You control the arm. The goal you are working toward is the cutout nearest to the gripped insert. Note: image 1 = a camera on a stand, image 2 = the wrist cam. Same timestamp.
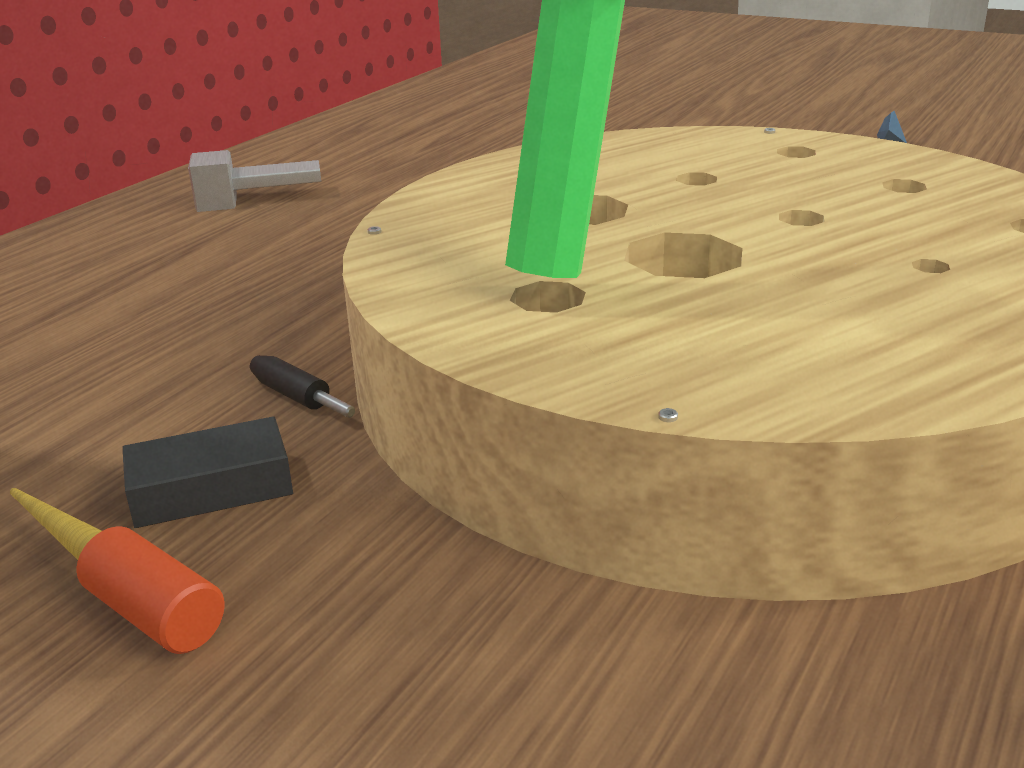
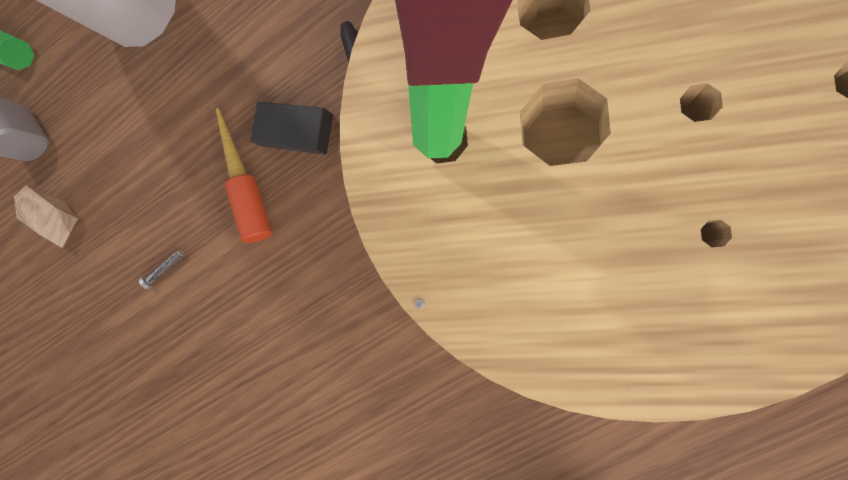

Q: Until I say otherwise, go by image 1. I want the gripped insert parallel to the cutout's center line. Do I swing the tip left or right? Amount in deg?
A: Right, 9°
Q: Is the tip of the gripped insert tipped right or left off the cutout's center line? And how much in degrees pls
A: Left, 9°
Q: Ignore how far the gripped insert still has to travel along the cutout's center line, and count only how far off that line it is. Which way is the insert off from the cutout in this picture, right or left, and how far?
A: Left, 1.2 mm
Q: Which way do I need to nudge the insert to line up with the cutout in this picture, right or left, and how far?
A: Right, 1.2 mm
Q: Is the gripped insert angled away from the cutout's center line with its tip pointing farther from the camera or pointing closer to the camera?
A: Closer
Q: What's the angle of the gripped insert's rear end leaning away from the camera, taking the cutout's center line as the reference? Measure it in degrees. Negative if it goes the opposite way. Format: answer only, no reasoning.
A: 12
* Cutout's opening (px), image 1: (547, 296)
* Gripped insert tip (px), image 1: (543, 269)
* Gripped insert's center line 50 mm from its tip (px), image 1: (569, 95)
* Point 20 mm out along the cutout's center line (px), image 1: (546, 233)
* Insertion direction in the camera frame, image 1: [0.03, 0.87, 0.49]
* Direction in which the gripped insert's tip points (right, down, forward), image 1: [-0.14, 0.95, 0.29]
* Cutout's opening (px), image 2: (444, 139)
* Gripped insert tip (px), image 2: (436, 134)
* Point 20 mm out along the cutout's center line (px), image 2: (434, 127)
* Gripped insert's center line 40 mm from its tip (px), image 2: (438, 93)
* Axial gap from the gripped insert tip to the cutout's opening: 9.2 mm
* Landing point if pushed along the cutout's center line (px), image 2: (441, 140)
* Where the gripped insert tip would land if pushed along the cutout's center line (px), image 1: (543, 297)
